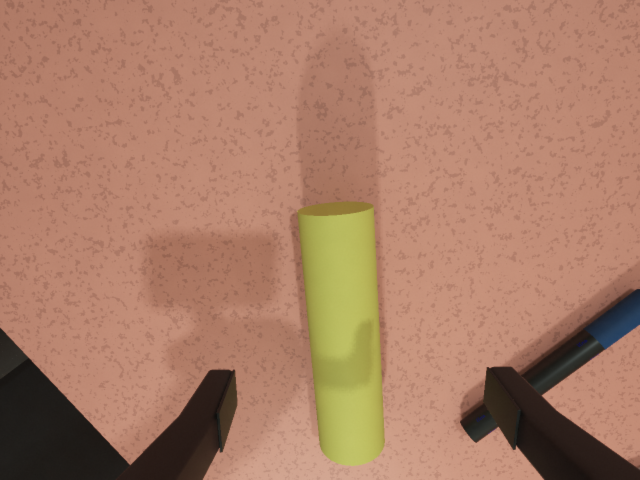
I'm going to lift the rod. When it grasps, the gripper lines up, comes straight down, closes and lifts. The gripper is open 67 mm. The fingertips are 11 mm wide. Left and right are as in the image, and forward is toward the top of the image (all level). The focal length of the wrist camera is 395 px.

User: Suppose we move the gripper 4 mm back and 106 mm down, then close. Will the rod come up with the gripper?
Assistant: No
